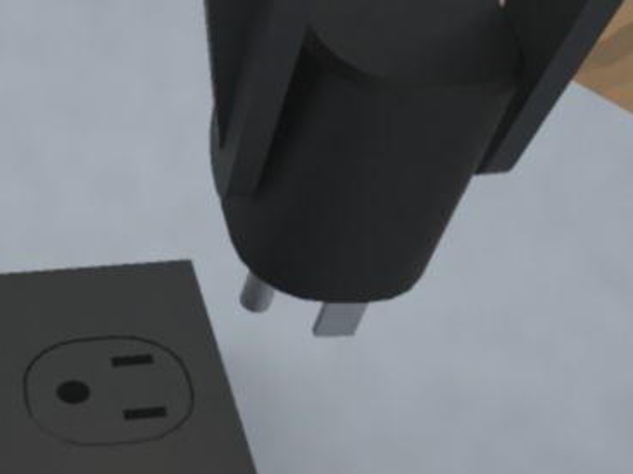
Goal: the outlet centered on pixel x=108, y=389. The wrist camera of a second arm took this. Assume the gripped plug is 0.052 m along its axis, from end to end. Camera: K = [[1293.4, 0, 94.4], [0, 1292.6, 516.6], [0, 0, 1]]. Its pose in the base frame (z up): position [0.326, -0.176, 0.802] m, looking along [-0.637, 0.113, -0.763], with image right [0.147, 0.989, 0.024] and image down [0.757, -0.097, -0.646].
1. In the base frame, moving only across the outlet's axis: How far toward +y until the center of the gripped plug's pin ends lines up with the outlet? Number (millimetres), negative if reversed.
-26.8

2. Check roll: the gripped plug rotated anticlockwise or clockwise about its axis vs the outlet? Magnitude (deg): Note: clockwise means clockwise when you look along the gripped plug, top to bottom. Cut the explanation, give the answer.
0°

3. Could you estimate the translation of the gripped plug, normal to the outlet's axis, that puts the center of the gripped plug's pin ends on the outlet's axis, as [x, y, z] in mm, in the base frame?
[-5.6, -26.8, 0.0]

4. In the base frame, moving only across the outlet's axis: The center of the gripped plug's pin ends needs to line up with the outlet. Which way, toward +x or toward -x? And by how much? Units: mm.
5.6 mm -x

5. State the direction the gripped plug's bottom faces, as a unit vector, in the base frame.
[-0.12, -0.11, -0.99]

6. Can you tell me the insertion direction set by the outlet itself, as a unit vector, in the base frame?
[0.00, 0.00, -1.00]

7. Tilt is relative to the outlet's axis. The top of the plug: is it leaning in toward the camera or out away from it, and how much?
In toward the camera, 5 degrees

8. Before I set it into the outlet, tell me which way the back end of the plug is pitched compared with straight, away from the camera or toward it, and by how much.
Toward the camera by 5°
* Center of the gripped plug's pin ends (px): [290, 303]
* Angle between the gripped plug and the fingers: 14°
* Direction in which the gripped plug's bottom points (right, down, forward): [-0.15, 0.55, 0.82]
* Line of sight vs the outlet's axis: 46°
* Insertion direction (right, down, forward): [-0.02, 0.65, 0.76]
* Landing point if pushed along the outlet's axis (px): [273, 398]
